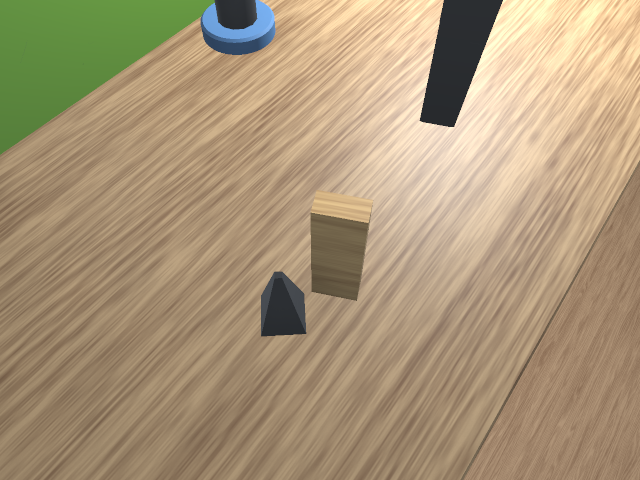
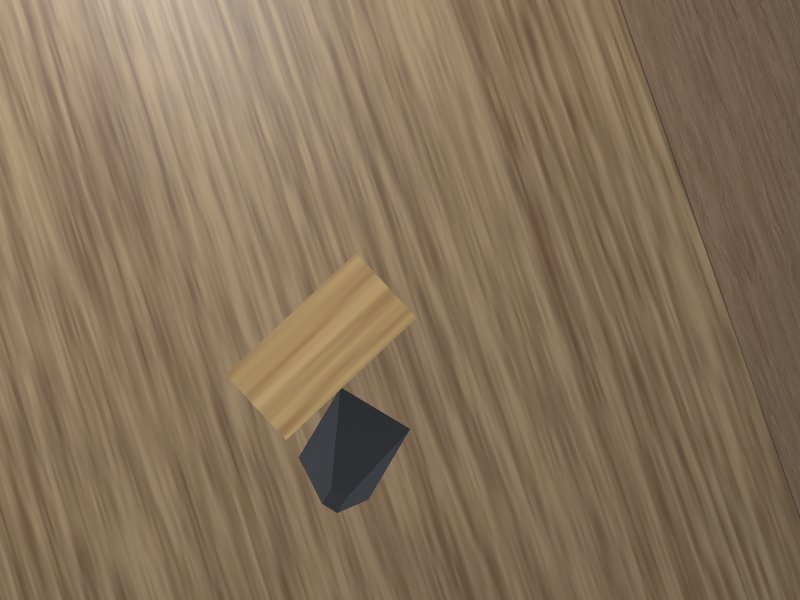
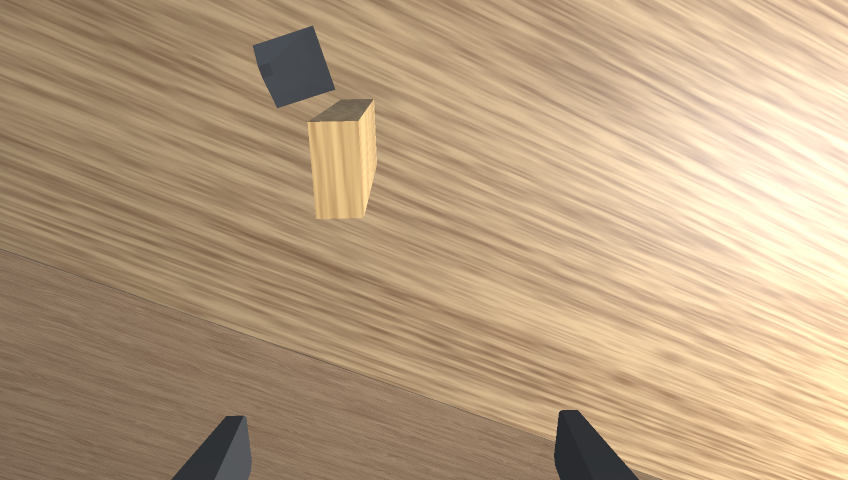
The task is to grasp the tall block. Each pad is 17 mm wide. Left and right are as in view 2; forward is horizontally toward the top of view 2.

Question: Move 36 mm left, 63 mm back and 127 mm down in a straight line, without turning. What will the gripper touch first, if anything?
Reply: Nothing
